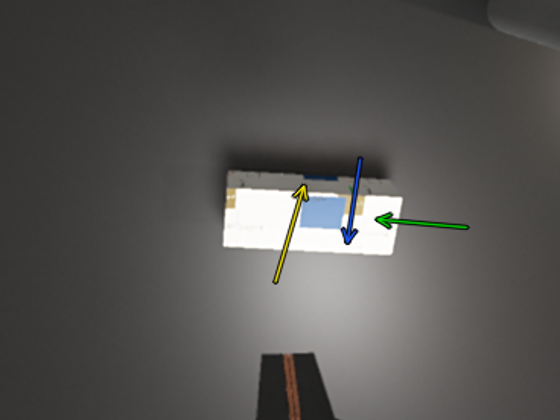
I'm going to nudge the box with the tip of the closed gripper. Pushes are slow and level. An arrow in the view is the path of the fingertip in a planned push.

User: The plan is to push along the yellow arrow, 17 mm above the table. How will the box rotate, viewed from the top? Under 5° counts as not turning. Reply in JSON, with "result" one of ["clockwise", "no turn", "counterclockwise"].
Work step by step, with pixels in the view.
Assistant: The push goes from (275, 282) to (303, 186).
In the view, it goes mostly up.
The center of mass is at (308, 212). Projected to the push's height, it's at (309, 216).
The push's line passes left of the center of mass.
Pushing up, left of the center of mass, turns it clockwise.
Answer: {"result": "clockwise"}
